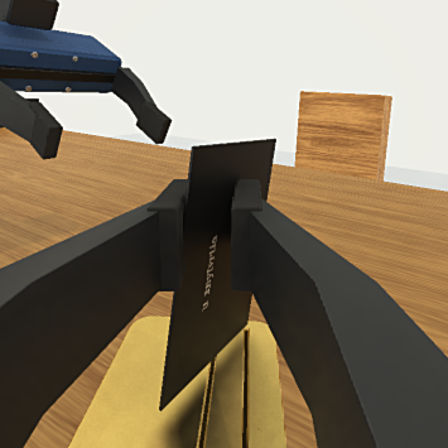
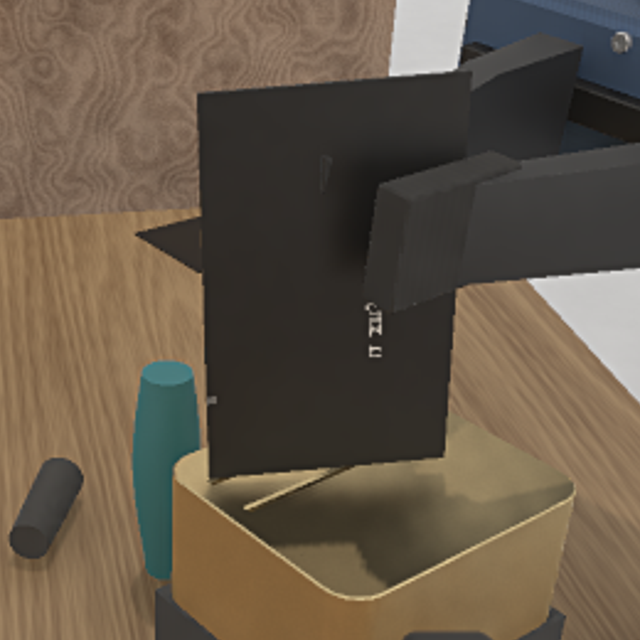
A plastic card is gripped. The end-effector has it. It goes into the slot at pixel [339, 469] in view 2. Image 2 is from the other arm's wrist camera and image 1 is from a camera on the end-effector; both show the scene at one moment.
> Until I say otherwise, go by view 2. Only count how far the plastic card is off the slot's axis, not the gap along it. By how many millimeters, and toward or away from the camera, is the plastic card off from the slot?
3.9 mm toward the camera.
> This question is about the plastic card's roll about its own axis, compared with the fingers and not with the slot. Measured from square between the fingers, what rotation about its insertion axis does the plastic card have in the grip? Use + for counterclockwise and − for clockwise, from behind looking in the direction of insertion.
-30°
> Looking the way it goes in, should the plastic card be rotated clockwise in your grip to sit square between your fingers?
No
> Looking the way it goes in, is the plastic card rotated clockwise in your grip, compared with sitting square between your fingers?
Yes
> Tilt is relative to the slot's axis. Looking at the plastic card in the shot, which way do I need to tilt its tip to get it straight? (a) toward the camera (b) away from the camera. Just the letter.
b
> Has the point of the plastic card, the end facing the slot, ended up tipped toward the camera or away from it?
Toward the camera
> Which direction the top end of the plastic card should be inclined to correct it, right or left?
It should be inclined to the right.
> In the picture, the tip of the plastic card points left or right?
right
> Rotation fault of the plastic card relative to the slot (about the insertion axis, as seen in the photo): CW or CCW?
CW
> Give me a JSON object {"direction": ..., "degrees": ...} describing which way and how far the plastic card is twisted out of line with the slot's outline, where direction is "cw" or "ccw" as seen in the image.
{"direction": "cw", "degrees": 30}
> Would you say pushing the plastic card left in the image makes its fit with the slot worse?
Yes
